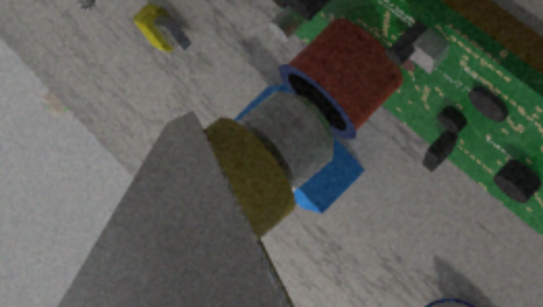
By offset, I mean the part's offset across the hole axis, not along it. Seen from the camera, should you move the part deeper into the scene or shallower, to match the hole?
Deeper
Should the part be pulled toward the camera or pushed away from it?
pushed
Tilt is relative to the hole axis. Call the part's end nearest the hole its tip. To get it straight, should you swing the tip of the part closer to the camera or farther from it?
closer
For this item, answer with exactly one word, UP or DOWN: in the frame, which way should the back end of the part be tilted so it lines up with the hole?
DOWN
